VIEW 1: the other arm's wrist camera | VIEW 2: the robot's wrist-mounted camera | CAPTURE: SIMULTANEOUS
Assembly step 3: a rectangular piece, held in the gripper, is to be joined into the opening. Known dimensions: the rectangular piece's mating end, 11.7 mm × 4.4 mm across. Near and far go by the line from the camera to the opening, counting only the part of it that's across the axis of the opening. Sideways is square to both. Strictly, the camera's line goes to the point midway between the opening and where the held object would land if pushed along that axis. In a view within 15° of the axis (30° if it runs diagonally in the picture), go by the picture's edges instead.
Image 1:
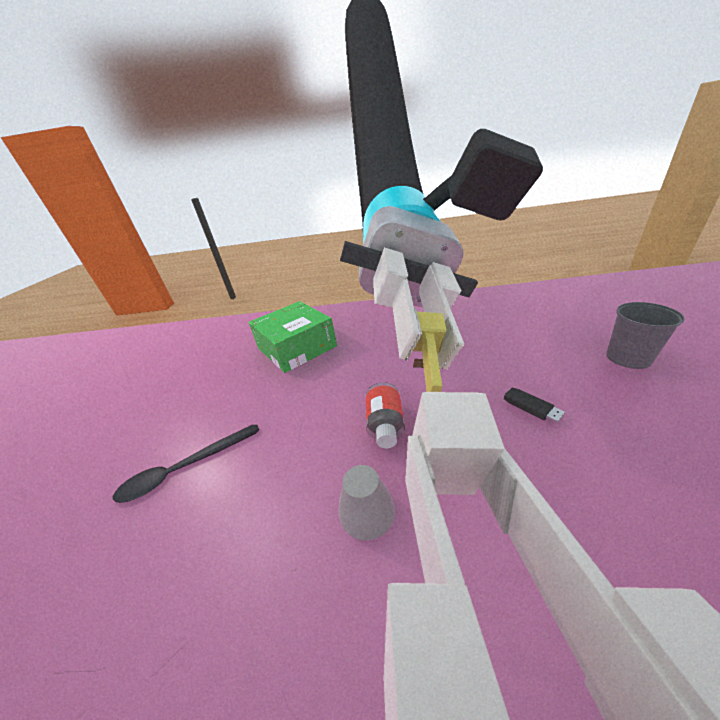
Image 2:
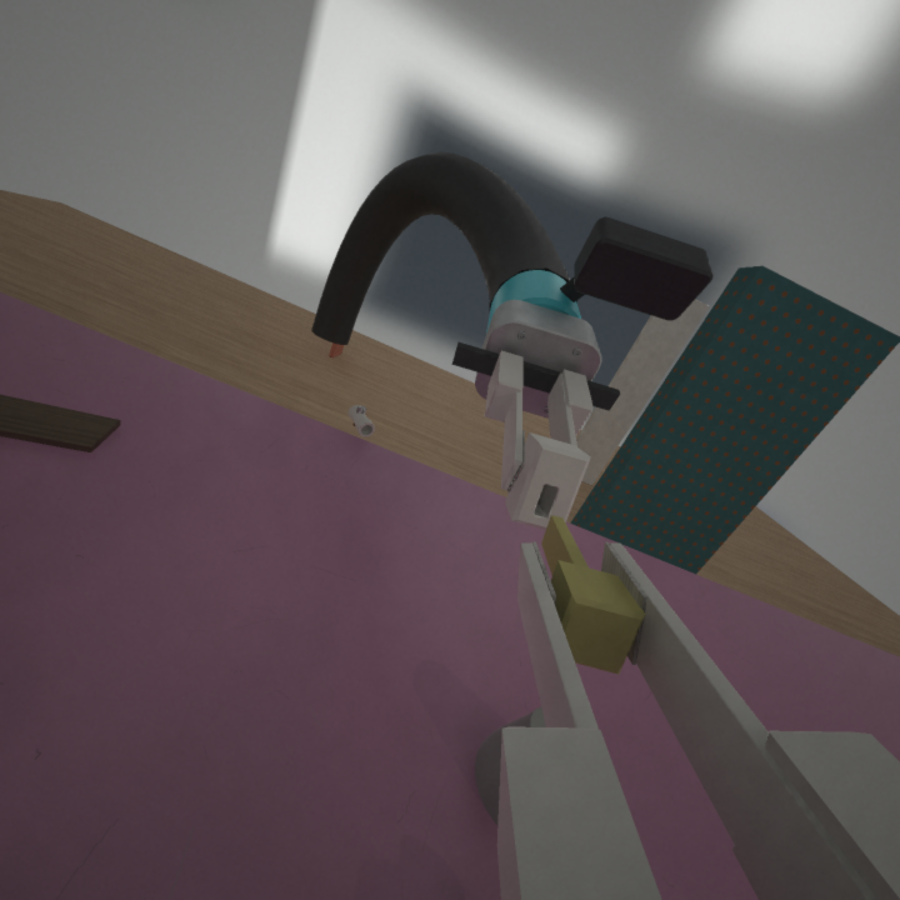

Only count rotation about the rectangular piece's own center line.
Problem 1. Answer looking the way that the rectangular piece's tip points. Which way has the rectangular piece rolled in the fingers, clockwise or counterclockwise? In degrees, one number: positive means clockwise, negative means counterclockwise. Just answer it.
14
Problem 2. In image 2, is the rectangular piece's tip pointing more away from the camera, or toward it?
Away
